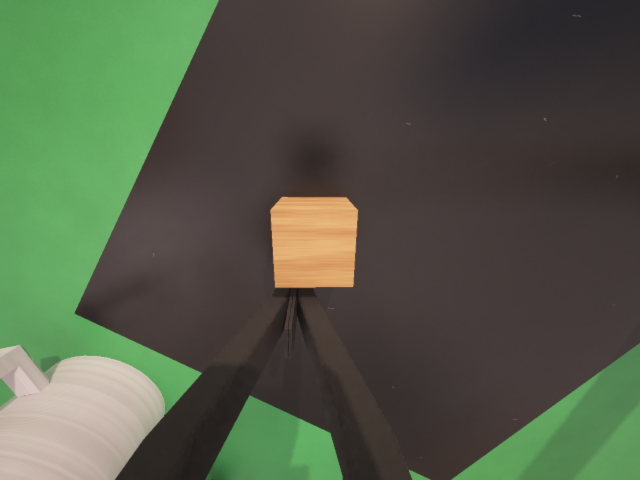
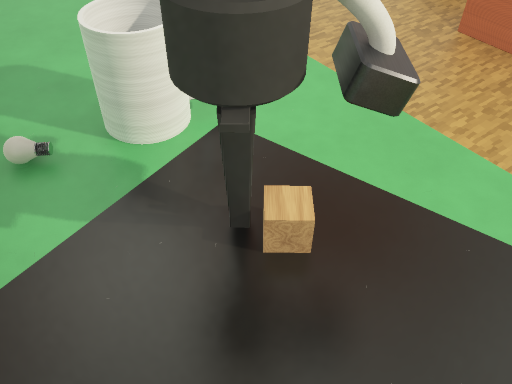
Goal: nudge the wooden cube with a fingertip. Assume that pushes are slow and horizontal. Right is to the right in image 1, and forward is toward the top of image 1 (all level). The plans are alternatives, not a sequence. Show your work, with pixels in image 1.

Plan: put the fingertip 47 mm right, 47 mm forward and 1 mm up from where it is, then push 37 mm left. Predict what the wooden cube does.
Center of mass: [314, 238]
Path: [385, 207] to [313, 207]
Looking along the push, its line passes 13 mm right of the center of mass.
Pushing on the right turns it counterclockwise.
Answer: It slides, and turns counterclockwise by about 45° (seen from above).

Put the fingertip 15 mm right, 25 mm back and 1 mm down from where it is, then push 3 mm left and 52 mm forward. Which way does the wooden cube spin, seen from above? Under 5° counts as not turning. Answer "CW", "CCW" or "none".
Center of mass: [314, 238]
Path: [321, 323] to [315, 242]
The line of the push goes through the center of mass.
That leaves almost no lever to turn it.
Answer: none
